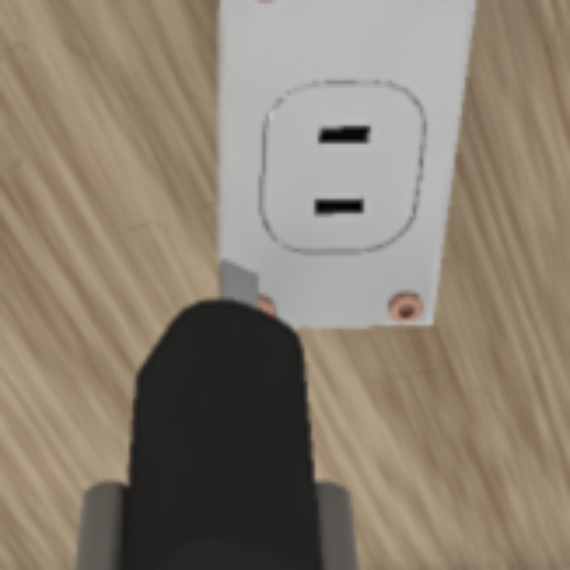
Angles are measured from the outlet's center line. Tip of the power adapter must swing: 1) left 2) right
1
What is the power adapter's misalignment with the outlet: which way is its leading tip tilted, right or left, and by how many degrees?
Right, 2 degrees
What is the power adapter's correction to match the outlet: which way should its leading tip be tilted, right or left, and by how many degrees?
Left, 2 degrees
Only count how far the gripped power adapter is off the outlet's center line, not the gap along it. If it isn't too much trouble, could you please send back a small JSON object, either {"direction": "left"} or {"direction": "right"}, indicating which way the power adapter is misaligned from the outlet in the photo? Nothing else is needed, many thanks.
{"direction": "left"}
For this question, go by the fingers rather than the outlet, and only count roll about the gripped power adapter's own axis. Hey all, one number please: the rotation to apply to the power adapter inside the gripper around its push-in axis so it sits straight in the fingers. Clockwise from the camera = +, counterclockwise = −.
-29°
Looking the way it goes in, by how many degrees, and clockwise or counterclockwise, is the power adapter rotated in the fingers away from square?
It's rotated 29° clockwise away from square.
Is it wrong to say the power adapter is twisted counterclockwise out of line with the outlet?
Yes
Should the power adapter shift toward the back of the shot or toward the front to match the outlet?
Toward the front
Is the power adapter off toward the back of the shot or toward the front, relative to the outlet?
Toward the back
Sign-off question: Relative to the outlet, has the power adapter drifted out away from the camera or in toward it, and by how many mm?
Out away from the camera, 16.8 mm
